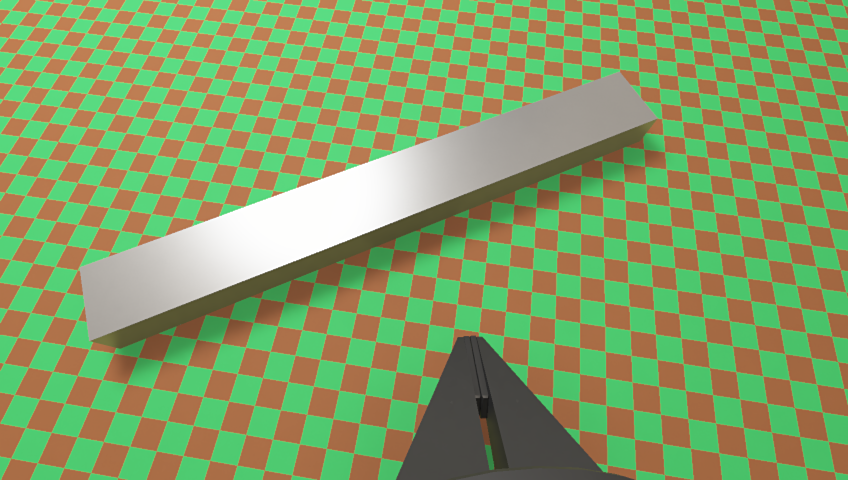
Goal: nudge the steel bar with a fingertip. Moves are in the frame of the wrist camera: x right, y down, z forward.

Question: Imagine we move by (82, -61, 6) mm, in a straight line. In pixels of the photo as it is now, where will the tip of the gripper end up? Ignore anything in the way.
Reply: (675, 186)

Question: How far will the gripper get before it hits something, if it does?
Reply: All the way
